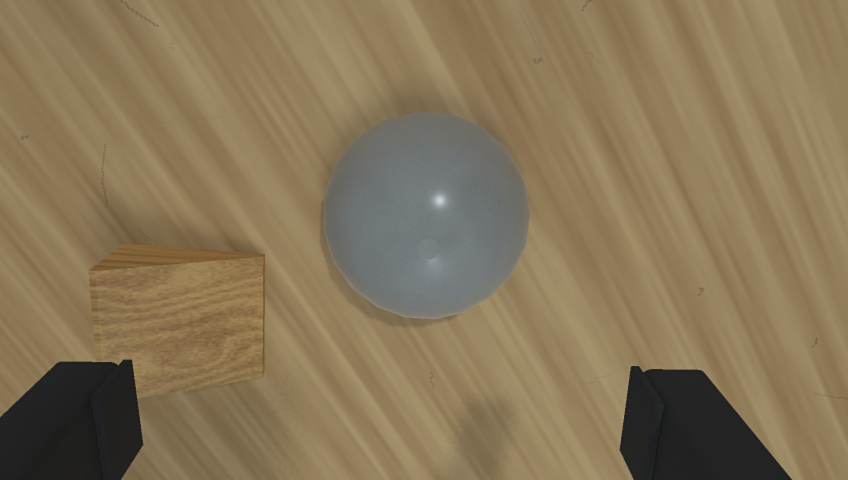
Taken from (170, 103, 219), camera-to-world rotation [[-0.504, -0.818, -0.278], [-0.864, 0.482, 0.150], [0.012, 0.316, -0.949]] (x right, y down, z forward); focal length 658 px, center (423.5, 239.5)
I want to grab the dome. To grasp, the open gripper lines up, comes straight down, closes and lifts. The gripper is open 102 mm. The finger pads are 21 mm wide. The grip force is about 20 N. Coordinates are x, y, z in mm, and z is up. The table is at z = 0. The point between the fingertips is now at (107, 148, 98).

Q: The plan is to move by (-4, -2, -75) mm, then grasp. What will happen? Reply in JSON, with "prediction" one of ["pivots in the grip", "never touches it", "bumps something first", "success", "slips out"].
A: {"prediction": "slips out"}
